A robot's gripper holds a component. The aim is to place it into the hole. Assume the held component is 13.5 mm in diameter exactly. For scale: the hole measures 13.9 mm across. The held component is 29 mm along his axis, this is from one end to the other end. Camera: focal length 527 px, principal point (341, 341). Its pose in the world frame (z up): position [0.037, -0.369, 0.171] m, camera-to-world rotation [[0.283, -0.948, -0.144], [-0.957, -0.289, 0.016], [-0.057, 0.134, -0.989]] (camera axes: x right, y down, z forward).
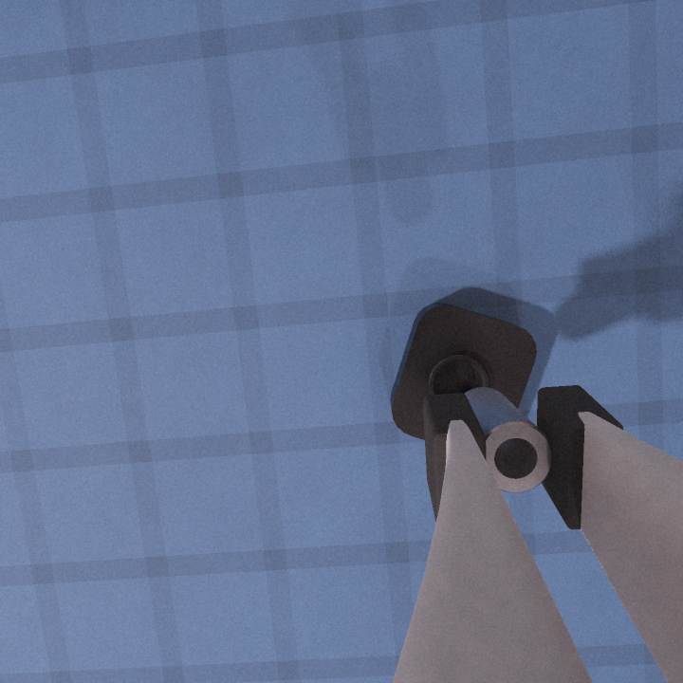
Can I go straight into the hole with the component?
Yes. It's lined up and straight, so push it straight in.
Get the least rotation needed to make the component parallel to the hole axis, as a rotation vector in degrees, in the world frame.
[0, 0, 0]
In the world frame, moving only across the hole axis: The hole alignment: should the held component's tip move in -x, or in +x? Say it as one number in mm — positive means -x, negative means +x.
0
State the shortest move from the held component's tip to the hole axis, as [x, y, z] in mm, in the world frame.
[0.0, 0.0, 0.0]
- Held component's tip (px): (482, 415)
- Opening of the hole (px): (459, 385)
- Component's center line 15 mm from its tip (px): (497, 434)
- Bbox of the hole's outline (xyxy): [435, 362, 482, 407]
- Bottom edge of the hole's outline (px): (458, 407)
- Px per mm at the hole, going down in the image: 3.3
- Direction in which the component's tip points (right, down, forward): [0.06, -0.13, 0.99]
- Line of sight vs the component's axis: 19°
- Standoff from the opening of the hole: 33 mm
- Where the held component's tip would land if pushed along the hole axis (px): (459, 385)
